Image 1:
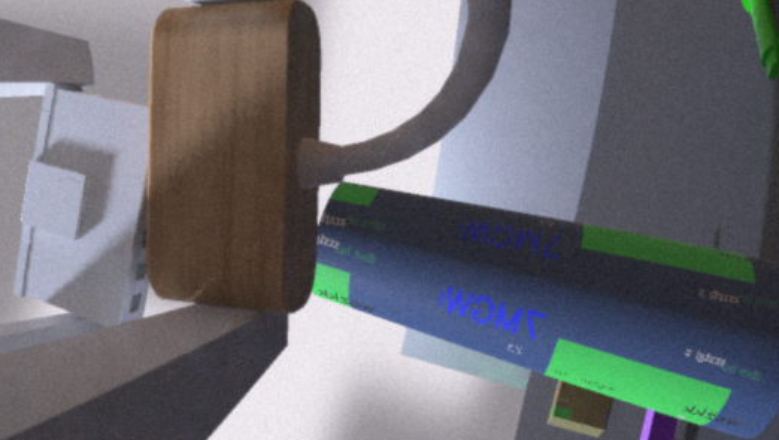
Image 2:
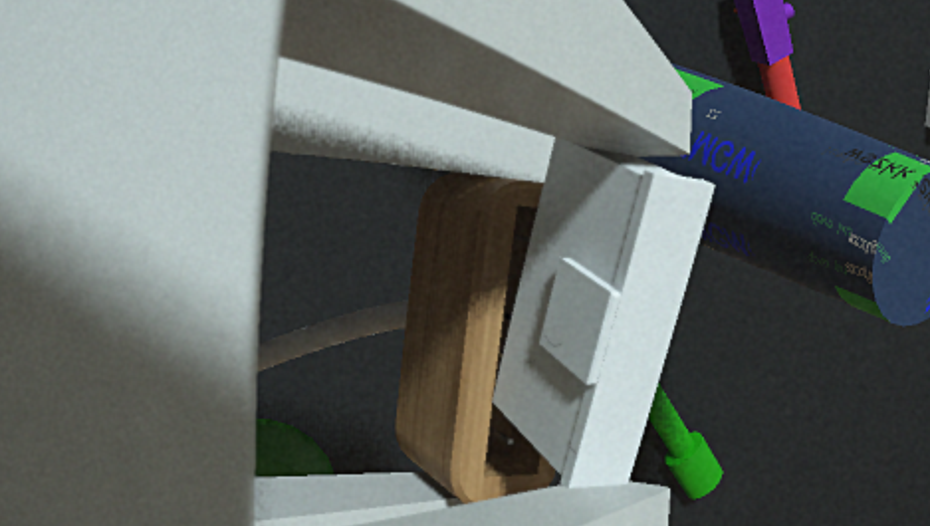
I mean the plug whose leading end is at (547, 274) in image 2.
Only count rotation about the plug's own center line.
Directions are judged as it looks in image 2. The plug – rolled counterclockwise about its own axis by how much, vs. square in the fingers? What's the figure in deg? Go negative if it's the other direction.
0
